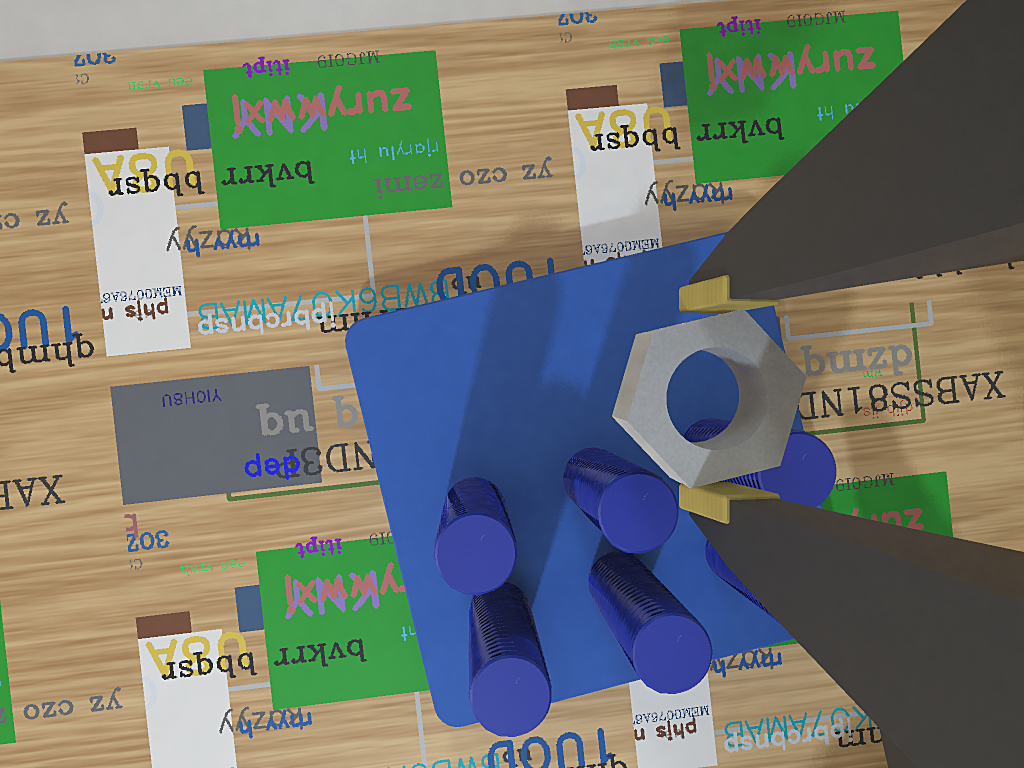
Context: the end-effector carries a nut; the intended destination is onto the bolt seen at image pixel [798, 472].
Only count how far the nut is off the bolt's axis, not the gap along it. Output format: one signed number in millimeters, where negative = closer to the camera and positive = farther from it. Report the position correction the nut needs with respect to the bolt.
32.0
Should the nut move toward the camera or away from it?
away
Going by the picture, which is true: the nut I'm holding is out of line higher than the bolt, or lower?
higher
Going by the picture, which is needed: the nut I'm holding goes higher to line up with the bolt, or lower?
lower
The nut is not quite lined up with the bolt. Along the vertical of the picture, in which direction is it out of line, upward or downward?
Upward
